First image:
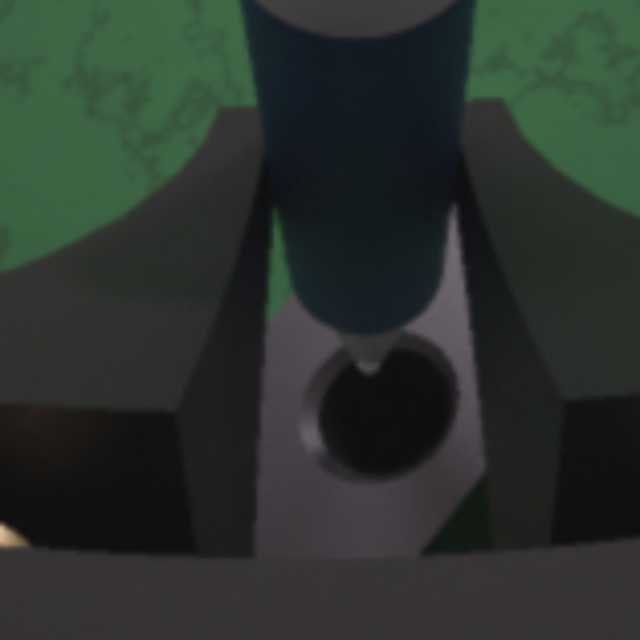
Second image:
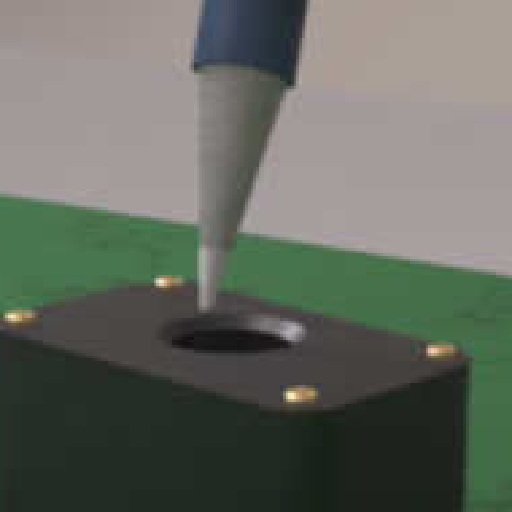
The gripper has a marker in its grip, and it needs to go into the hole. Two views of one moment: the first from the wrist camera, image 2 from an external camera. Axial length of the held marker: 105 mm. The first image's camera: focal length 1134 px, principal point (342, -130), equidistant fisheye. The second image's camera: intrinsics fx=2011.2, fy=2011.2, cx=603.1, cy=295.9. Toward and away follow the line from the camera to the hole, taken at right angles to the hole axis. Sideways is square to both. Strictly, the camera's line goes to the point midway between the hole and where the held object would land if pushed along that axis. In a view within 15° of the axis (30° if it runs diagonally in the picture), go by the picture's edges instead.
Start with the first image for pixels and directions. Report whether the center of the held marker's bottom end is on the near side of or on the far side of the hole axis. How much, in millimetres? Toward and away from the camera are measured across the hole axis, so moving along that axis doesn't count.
far side, 3 mm

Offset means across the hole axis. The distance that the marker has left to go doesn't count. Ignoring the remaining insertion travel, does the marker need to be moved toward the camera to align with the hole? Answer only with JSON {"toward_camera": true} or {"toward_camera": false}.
{"toward_camera": true}

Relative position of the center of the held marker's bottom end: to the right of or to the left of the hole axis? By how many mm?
right, 3 mm

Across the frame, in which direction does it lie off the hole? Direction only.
right

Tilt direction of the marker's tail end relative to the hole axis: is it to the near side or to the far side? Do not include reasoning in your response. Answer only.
near side

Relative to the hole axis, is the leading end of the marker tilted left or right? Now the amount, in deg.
left, 11°

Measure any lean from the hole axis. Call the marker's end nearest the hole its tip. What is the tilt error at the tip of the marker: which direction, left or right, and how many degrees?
Left, 11°
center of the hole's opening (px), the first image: (377, 405)
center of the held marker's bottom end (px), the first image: (368, 368)
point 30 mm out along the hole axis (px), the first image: (286, 314)
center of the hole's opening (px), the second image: (232, 333)
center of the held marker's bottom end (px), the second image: (205, 309)
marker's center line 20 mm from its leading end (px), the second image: (225, 188)
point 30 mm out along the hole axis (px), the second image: (233, 150)
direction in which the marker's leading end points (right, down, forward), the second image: [-0.13, 0.98, -0.13]
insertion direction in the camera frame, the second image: [-0.05, 0.97, 0.25]
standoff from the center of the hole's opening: 4 mm
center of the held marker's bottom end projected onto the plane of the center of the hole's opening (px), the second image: (205, 332)
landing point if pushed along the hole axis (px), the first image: (378, 378)

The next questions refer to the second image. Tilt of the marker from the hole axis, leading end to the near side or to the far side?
near side

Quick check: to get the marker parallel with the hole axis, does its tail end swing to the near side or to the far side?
near side

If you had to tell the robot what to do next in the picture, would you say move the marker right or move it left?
I'd say move it right.

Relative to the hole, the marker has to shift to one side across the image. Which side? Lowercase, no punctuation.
right
